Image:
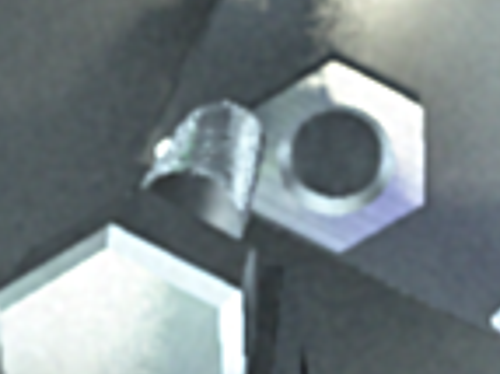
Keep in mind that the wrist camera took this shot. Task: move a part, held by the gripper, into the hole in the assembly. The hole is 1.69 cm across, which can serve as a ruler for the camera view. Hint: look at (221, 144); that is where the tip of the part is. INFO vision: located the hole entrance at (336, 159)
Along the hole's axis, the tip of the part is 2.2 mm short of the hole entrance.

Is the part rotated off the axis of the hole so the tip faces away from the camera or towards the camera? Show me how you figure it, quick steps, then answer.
If it were straight, the part would be seen about 22° from end-on
It's seen about 19° from end-on
Its tail end leans 22 - 19 = 3° towards the camera, so its tip points away from the camera
Final answer: Away

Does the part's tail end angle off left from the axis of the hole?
Yes

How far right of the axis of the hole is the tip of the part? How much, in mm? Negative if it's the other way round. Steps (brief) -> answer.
Tip at (221, 144), hole at (336, 159)
Gap along the axis ≈ 2.2 mm
Pushed straight in, it lands at (223, 140)
Its miss has a component of 114.5 px left
Scale that way ≈ 5.67 px/mm
Offset = 114.5 / 5.67 = 20.2 mm
Final answer: -20.2
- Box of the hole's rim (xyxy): [288, 113, 383, 203]
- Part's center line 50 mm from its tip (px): (162, 270)
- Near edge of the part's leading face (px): (228, 104)
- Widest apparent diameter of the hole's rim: 95 px
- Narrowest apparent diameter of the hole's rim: 90 px
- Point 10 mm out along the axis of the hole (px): (335, 181)
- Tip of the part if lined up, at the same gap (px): (336, 163)
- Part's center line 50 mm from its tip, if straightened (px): (171, 290)
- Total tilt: 3°
